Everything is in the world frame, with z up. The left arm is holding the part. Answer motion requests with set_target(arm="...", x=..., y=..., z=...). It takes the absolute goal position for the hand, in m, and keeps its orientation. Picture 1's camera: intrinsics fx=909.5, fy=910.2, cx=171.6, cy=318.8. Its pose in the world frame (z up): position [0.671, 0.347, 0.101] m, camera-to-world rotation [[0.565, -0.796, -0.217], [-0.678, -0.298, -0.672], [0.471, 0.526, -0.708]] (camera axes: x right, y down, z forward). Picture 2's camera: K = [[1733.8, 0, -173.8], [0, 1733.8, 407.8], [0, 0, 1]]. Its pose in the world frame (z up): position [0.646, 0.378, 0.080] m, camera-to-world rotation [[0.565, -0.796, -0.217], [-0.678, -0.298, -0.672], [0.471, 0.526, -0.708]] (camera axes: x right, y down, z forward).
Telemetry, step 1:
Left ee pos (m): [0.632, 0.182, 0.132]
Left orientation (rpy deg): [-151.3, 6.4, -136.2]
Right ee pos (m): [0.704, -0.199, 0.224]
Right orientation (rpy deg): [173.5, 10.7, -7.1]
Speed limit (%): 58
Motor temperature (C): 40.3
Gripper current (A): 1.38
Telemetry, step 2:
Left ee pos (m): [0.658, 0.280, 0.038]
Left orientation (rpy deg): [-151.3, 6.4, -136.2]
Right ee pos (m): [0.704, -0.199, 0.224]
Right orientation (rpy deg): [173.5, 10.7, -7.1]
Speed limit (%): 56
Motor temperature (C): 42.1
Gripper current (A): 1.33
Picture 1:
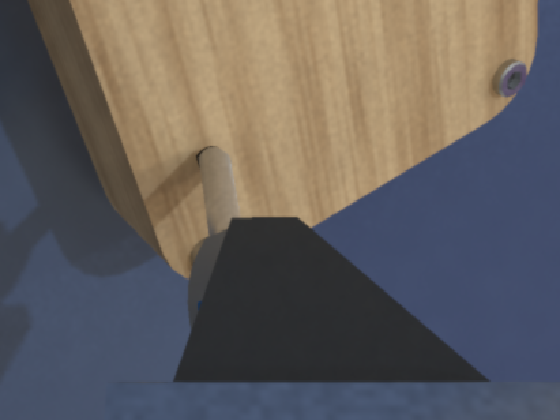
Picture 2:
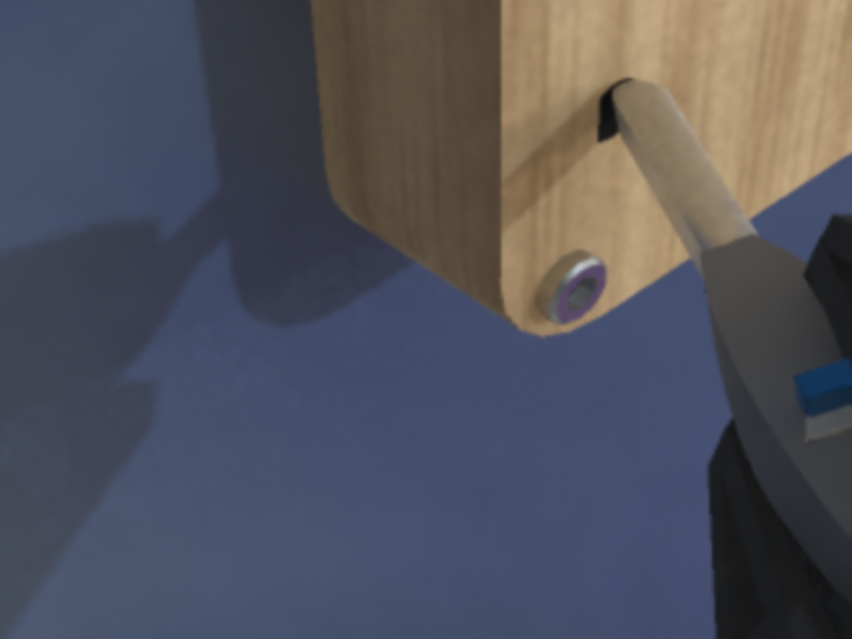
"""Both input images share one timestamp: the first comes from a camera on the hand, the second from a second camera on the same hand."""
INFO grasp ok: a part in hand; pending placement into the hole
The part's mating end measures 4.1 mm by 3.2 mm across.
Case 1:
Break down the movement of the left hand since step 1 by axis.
[0.026, 0.098, -0.094]
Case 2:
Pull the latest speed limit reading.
56%
